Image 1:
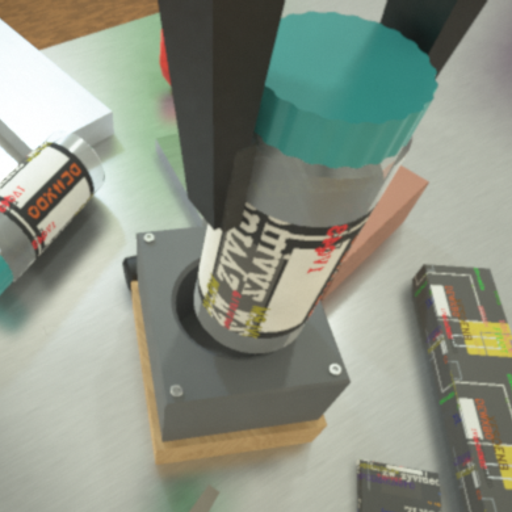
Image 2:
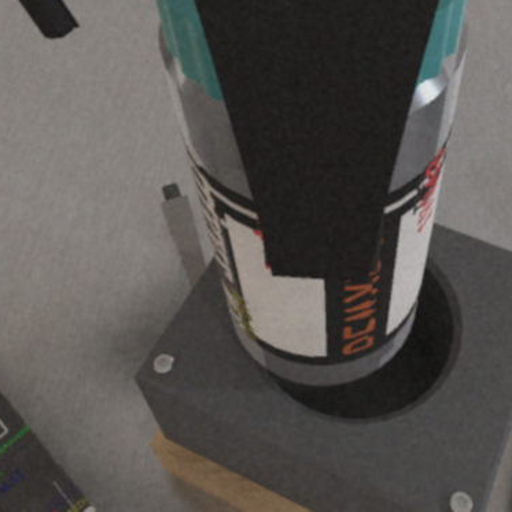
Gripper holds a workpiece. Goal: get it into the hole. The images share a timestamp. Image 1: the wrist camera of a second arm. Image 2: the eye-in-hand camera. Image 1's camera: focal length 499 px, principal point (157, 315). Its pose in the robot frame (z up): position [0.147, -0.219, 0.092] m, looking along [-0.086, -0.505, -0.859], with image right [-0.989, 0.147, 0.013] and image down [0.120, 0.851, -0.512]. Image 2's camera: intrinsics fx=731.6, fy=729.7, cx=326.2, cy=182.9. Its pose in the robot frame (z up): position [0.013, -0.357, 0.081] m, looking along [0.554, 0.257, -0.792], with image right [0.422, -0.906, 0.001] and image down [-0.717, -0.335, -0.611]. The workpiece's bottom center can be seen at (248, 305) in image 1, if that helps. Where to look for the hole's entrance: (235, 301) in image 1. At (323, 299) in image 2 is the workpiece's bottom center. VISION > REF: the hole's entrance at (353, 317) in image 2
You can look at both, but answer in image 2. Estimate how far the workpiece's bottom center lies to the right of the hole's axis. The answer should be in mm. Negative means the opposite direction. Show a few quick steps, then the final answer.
Bottom at (323, 299), hole at (353, 317)
Gap along the axis ≈ 8.0 mm
Pushed straight in, it lands at (323, 314)
Its miss has a component of 30.7 px left
Scale that way ≈ 3.9 px/mm
Offset = 30.7 / 3.9 = 7.9 mm
Answer: -7.9
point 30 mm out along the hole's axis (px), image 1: (247, 259)
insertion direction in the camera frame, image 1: [-0.01, 0.51, 0.86]
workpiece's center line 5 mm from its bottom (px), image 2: (322, 290)
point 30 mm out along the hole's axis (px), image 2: (357, 254)
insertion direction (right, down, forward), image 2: [0.00, 0.61, 0.79]
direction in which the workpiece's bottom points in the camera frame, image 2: [0.01, 0.58, 0.81]
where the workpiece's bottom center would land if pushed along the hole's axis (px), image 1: (245, 315)
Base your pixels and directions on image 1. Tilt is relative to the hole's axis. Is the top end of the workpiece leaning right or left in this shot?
Right.
